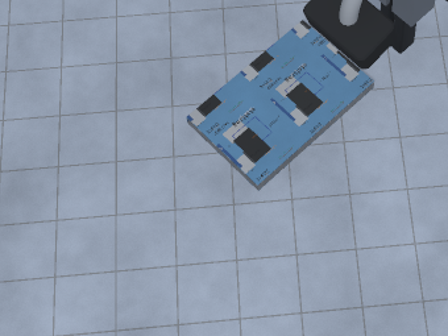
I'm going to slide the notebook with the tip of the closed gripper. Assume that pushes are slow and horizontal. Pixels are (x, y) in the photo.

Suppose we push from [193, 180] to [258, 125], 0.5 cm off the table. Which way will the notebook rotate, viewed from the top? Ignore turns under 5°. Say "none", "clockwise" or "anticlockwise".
none
